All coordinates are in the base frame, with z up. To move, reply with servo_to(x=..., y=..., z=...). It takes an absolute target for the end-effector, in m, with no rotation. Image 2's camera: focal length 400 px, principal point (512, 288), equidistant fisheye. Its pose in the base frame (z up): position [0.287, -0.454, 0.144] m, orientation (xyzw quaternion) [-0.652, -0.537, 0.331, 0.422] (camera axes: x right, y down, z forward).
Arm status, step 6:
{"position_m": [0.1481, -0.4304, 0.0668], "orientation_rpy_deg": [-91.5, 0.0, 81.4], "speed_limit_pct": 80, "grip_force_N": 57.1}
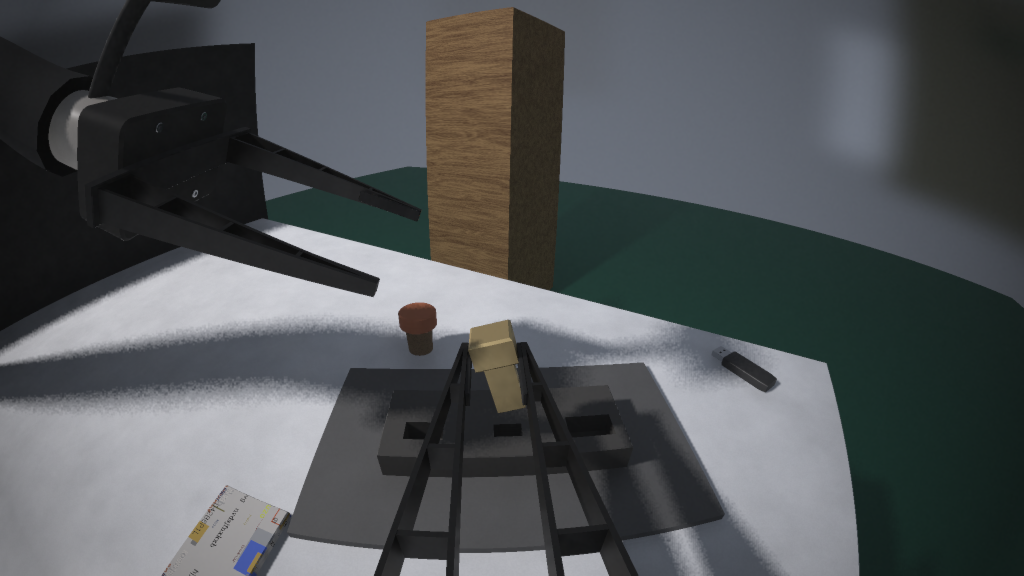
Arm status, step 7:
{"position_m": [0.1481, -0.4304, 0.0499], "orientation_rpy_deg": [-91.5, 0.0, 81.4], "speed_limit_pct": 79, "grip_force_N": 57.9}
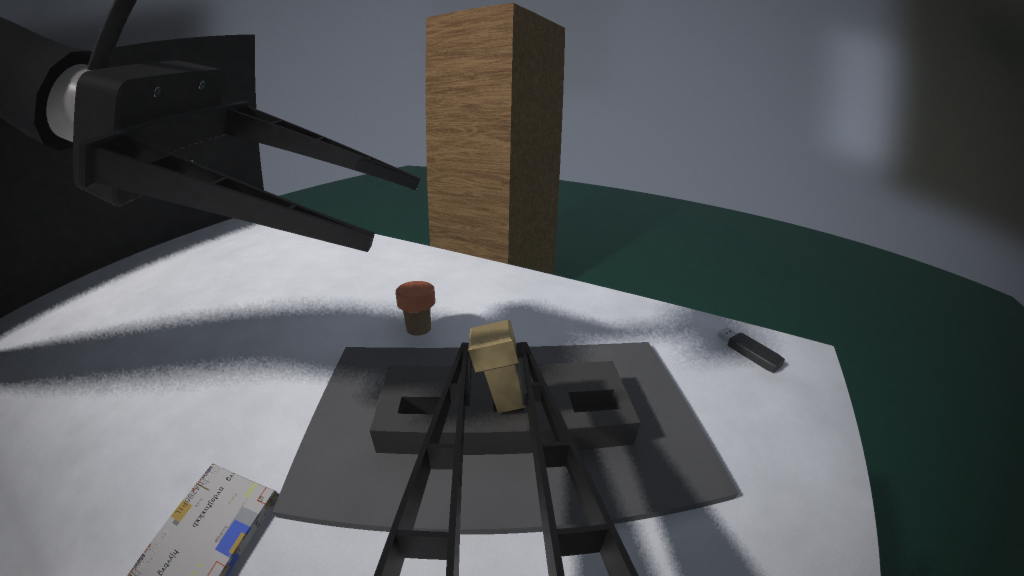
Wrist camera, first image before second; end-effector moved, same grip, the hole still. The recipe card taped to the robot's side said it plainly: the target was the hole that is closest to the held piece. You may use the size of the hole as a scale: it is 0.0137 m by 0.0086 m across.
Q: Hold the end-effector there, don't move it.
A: servo_to(x=0.1481, y=-0.4304, z=0.0499)

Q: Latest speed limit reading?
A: 79%
